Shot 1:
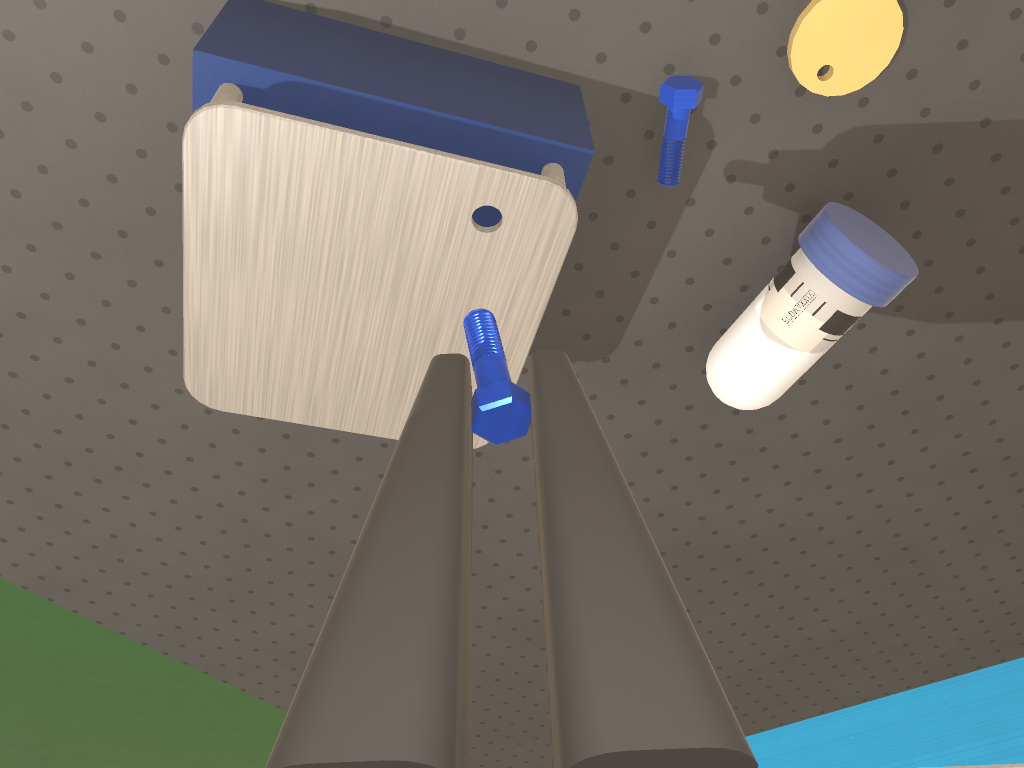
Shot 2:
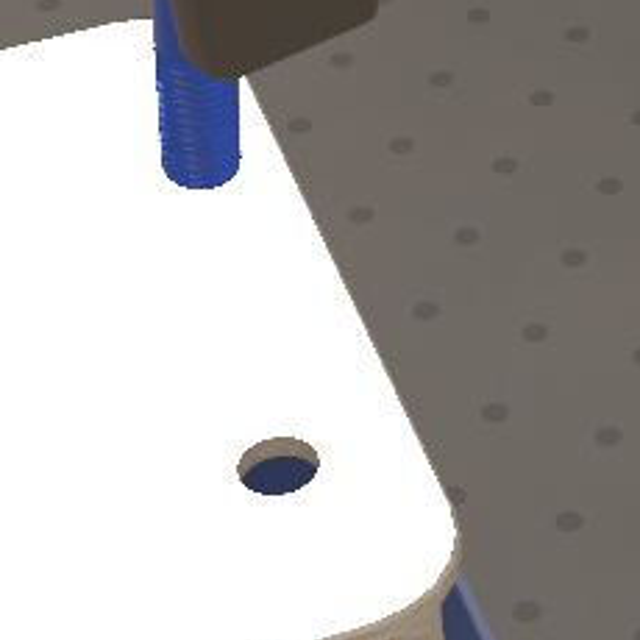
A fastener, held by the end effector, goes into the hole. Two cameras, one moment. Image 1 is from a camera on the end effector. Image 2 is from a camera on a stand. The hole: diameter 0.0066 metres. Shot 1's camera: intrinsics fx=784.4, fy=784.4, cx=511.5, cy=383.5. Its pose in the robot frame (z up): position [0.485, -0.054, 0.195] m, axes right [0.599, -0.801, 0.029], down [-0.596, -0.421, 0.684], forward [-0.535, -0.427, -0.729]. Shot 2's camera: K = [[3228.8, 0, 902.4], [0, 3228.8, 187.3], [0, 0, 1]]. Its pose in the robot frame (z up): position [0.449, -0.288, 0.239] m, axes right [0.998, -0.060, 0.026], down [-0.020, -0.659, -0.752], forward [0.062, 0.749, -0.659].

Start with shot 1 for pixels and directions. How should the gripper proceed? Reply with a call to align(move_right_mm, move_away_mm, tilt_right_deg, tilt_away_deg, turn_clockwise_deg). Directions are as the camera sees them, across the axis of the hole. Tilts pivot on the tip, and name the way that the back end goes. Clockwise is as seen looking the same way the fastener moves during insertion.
align(1.6, -1.8, -8, 1, 0)
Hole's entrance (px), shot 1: (487, 219)
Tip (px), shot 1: (479, 320)
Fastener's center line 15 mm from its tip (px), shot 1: (492, 374)
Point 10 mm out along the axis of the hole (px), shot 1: (487, 245)
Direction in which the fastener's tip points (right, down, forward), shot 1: [-0.17, -0.67, 0.73]
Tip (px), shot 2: (201, 162)
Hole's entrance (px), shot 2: (278, 465)
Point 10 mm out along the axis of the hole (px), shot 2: (265, 376)
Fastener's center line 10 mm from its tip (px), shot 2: (197, 67)
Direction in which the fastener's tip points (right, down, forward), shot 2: [-0.13, 0.67, 0.73]
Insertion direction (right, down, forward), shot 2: [-0.03, 0.75, 0.66]
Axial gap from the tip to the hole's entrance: 31.9 mm
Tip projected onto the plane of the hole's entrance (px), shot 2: (247, 464)
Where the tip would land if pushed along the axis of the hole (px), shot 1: (479, 226)

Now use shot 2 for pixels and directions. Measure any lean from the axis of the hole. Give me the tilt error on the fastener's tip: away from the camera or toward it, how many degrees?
Away from the camera, 7°
